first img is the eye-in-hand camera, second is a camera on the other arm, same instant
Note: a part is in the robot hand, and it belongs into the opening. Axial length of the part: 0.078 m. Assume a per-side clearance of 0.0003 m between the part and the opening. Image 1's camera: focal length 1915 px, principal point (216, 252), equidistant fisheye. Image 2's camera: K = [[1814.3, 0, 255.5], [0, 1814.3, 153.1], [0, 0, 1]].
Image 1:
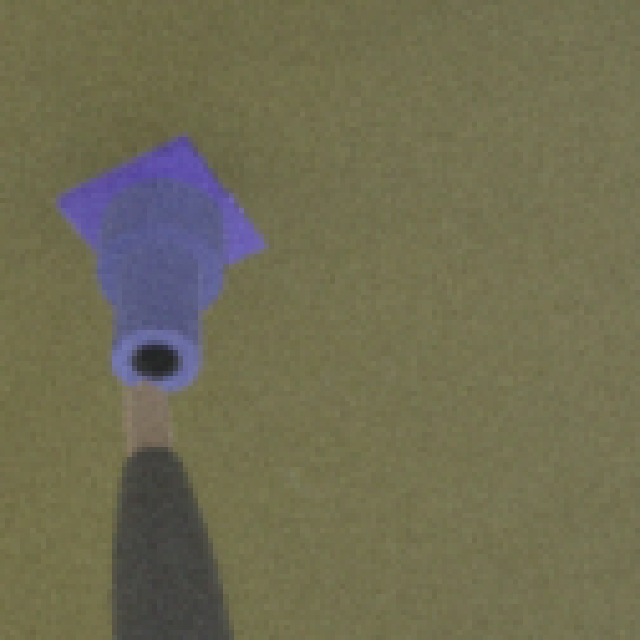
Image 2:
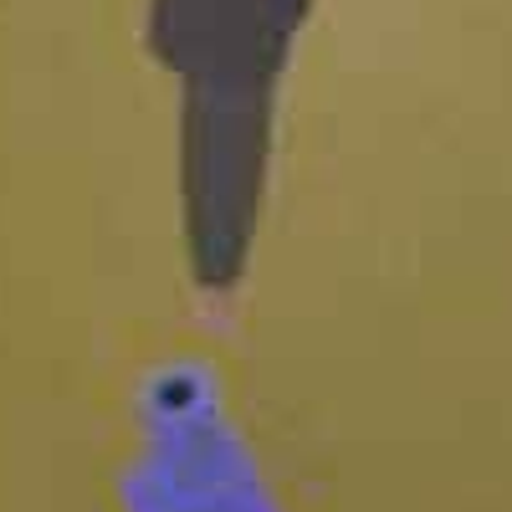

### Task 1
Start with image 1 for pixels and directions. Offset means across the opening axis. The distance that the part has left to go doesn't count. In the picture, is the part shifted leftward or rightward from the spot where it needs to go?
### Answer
It's shifted leftward.
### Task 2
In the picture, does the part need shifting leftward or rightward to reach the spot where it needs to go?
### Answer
It needs shifting rightward.
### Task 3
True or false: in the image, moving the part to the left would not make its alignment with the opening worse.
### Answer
False
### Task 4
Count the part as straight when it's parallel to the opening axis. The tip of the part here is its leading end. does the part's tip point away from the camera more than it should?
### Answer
yes
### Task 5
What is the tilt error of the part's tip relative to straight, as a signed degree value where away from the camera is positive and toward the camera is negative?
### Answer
+11°
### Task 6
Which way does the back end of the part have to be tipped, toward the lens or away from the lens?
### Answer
Away from the lens
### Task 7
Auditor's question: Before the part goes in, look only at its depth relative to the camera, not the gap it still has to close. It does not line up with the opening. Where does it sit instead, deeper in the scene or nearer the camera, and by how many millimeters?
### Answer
Nearer the camera, 4.9 mm
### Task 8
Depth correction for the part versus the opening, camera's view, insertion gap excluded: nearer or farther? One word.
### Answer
farther
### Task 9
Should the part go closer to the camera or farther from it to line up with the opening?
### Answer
Farther
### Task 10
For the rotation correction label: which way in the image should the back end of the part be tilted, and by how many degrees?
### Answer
Left, 5°
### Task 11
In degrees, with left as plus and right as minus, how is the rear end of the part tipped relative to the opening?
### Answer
-5°
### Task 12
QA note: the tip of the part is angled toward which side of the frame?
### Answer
Left
